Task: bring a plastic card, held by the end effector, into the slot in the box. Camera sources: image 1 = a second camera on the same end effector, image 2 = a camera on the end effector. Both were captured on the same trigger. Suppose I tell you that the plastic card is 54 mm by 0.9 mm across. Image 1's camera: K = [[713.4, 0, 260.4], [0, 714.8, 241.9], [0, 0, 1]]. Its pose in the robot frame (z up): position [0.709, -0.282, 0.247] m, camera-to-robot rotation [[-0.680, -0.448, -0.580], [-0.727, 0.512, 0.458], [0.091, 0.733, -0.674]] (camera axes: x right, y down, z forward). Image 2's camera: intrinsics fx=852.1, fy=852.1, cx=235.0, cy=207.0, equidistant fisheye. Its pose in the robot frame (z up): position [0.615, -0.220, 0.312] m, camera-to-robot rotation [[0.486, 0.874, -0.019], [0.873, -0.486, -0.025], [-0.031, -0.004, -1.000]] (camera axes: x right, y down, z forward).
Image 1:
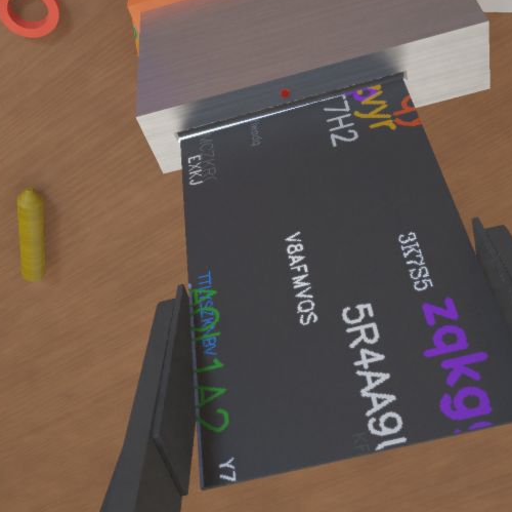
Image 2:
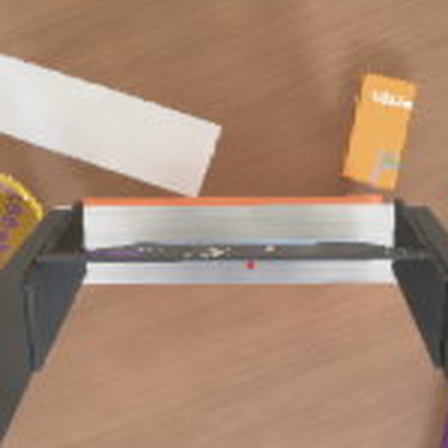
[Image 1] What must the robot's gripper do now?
It's lined up and straight, so slide it straight in.
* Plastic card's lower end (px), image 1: (289, 110)
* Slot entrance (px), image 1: (289, 107)
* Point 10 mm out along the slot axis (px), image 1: (294, 134)
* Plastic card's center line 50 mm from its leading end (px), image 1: (326, 275)
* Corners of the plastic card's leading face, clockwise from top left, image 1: (185, 137), (396, 79), (397, 82), (186, 140)
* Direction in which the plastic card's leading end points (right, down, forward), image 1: [-0.11, -0.74, 0.66]
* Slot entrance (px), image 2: (250, 247)
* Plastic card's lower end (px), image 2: (250, 245)
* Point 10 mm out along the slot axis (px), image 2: (249, 249)
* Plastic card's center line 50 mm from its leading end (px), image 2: (241, 251)
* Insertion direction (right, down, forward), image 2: [0.03, 0.00, 1.00]
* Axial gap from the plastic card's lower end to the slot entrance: 1 mm
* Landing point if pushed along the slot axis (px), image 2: (250, 245)
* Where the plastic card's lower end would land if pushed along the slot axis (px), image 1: (289, 108)
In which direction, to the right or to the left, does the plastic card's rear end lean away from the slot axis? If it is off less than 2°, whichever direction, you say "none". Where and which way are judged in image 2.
none
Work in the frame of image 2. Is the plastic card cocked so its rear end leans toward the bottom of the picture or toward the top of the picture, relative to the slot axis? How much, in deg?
Up, 1°
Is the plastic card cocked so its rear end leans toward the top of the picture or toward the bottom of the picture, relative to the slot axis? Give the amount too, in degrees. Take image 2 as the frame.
Up, 1°
